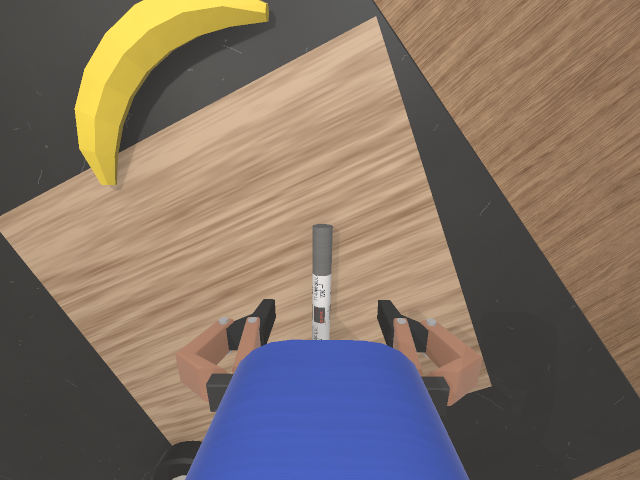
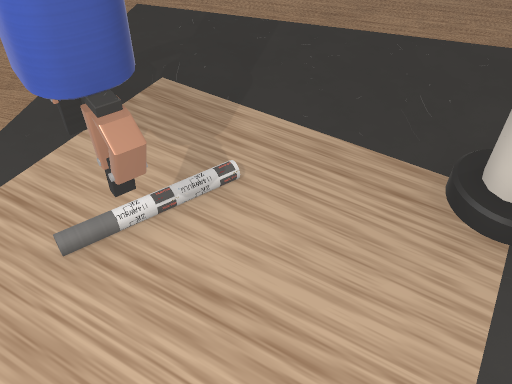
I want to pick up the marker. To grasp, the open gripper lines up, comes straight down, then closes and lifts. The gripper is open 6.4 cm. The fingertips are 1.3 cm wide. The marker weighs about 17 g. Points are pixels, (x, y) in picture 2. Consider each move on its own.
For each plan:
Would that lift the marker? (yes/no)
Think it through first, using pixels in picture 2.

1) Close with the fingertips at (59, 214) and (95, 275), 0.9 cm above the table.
Way in: clear.
The fingers overlap it by 0.8 cm from their tips.
Width at the pads: 1.6 cm
Once gripped, the pads press on it about 5° from head-on.
Weight: about 17 g
Center of mass: (153, 204), 5.9 cm horizontally from the middle of where it's gripped
The pads can hold that.
Answer: yes

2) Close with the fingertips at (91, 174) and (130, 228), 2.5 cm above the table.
Way in: clear.
Between the pads: nothing. They close 0.9 cm short of it.
Answer: no

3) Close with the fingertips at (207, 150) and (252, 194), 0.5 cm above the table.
Way in: clear.
The fingers overlap it by 1.1 cm from their tips.
Width at the pads: 1.5 cm
Once gripped, the pads press on it head-on.
Weight: about 17 g
Center of mass: (153, 204), 6.7 cm horizontally from the middle of where it's gripped
The pads can hold that.
Answer: yes

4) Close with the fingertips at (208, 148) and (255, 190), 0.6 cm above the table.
Way in: clear.
The fingers overlap it by 1.0 cm from their tips.
Width at the pads: 1.5 cm
Once gripped, the pads press on it head-on.
Weight: about 17 g
Center of mass: (153, 204), 6.8 cm horizontally from the middle of where it's gripped
The pads can hold that.
Answer: yes

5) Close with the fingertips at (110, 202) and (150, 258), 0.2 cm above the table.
Way in: clear.
The fingers overlap it by 1.4 cm from their tips.
Width at the pads: 1.6 cm
Once gripped, the pads press on it head-on.
Weight: about 17 g
Center of mass: (153, 204), 2.5 cm horizontally from the middle of where it's gripped
The pads can hold that.
Answer: yes

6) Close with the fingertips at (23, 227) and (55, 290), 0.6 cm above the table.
Way in: clear.
Between the pads: nothing. They close 0.7 cm to the side of it.
Answer: no
